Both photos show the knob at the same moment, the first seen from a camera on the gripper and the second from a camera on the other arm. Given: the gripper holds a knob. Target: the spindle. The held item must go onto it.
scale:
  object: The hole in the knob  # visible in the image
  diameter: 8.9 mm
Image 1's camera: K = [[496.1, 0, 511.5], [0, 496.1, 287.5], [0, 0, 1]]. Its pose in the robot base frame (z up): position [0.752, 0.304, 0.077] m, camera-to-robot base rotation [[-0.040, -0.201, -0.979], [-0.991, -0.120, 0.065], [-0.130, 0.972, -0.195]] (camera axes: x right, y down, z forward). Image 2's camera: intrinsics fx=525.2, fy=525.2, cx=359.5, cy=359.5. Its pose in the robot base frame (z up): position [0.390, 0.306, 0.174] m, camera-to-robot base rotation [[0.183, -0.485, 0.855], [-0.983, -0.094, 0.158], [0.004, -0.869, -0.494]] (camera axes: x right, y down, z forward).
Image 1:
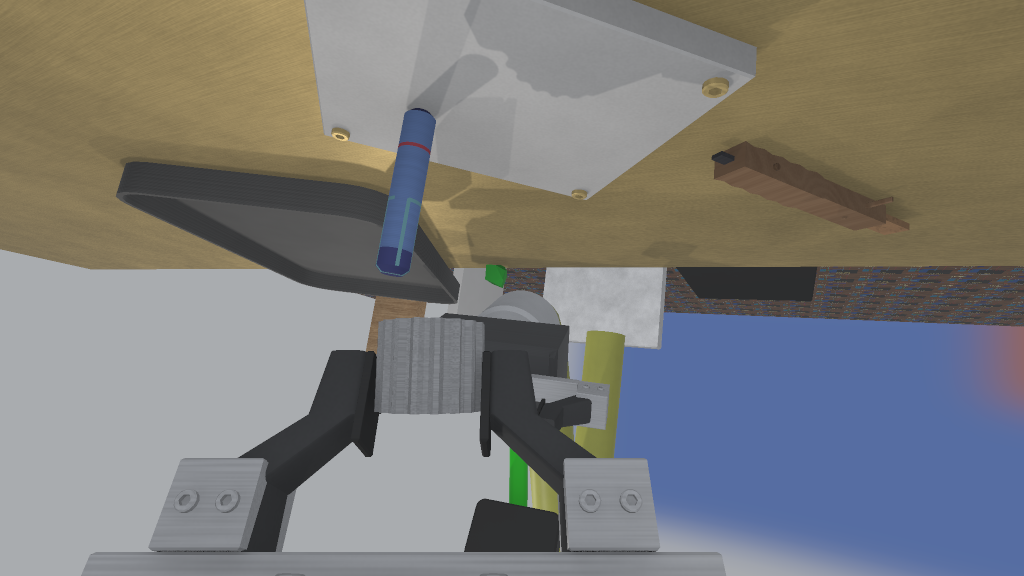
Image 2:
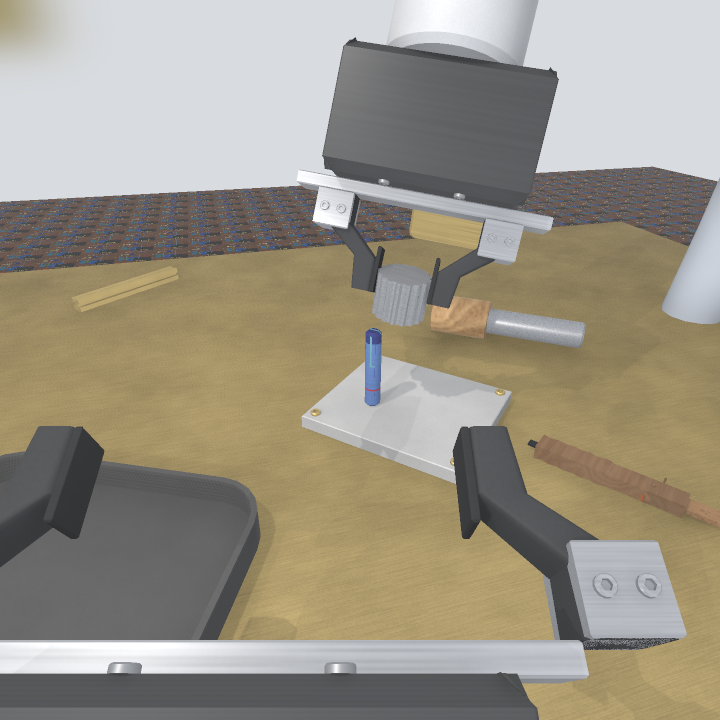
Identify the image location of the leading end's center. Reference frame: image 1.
[432, 323]

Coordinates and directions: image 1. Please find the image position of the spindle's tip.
[391, 274]

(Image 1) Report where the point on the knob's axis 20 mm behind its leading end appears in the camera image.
[430, 405]

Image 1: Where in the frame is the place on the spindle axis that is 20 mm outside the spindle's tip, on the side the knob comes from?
[377, 352]

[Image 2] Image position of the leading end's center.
[397, 313]

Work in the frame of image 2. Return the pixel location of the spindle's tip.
[373, 330]

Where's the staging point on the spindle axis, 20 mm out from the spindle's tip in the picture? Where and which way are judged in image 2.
[374, 294]

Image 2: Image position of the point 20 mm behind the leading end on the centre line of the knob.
[404, 276]

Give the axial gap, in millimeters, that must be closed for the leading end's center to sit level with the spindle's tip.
11.1 mm

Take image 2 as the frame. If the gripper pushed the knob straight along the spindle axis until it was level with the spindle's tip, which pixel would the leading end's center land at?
[397, 333]

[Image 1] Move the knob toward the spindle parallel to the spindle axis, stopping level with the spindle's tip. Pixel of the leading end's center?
[439, 280]

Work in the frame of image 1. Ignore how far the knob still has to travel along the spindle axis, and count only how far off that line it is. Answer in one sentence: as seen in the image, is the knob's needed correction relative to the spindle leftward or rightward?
Its needed correction is leftward.

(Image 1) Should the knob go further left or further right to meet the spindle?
left

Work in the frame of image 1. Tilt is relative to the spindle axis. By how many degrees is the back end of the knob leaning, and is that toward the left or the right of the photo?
7°, toward the right.

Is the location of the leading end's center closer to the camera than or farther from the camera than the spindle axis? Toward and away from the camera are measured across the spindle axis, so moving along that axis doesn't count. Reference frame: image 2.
Closer

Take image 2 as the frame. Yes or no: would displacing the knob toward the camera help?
No

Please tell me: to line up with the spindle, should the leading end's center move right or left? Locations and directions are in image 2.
Left

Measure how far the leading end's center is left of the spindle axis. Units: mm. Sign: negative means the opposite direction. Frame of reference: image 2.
-12.0
